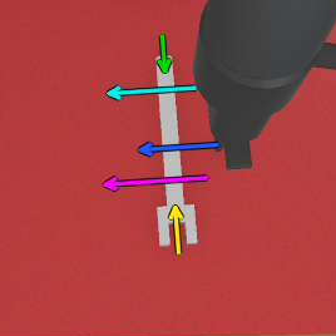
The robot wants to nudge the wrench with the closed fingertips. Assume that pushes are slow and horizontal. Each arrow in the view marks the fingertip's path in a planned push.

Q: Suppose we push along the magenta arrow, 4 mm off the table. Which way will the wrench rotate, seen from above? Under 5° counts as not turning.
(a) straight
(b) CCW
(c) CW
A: c
